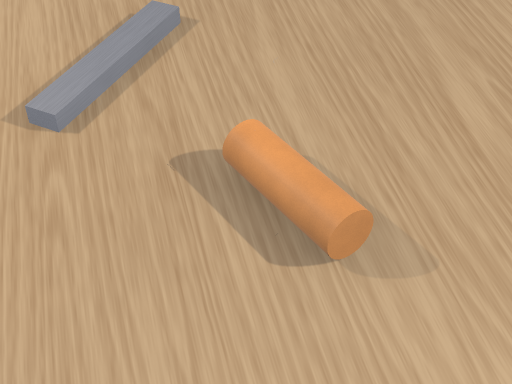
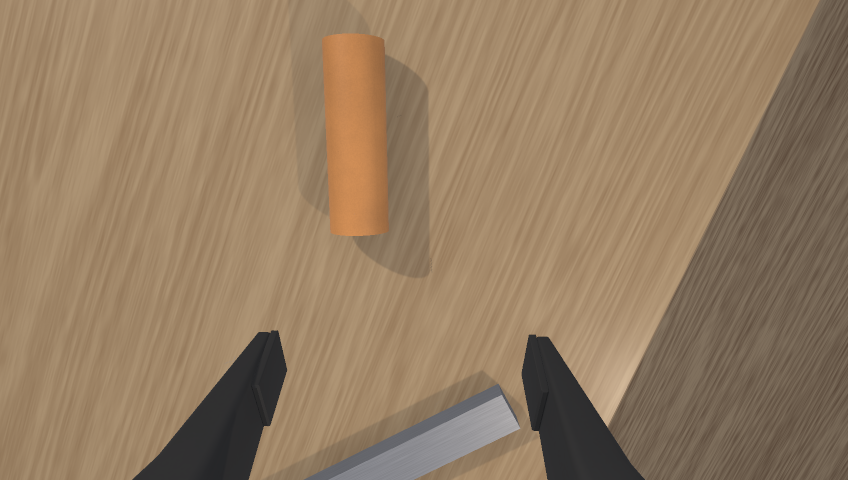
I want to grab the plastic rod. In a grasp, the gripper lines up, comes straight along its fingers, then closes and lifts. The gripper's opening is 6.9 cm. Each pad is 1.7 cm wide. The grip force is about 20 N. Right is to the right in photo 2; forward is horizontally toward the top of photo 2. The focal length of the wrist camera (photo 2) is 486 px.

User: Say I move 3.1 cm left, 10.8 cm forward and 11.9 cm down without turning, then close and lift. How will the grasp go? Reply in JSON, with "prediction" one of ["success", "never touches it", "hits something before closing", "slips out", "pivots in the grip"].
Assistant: {"prediction": "slips out"}

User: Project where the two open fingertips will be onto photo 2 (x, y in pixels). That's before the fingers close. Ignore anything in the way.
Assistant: (279, 43) and (420, 45)
